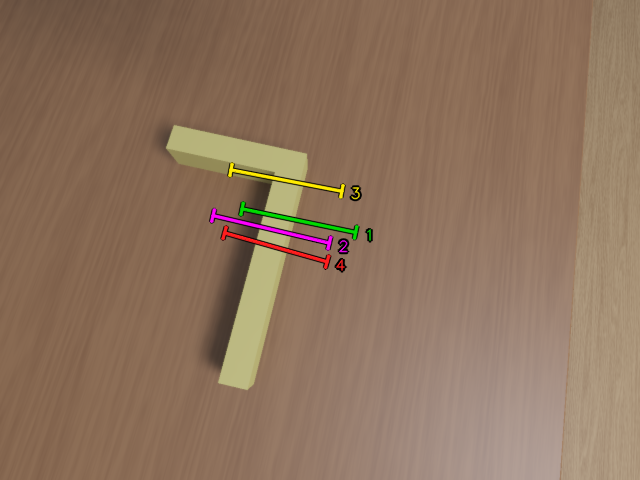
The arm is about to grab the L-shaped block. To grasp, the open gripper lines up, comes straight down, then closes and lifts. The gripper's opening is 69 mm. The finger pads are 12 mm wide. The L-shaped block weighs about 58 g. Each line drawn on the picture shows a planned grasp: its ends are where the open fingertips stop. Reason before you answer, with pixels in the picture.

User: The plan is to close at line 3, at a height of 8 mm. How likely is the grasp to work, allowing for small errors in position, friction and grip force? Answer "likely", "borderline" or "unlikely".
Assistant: Open fingertips: [230, 169] and [341, 191]
Way in: a finger hits the L-shaped block at [224, 161].
Answer: unlikely
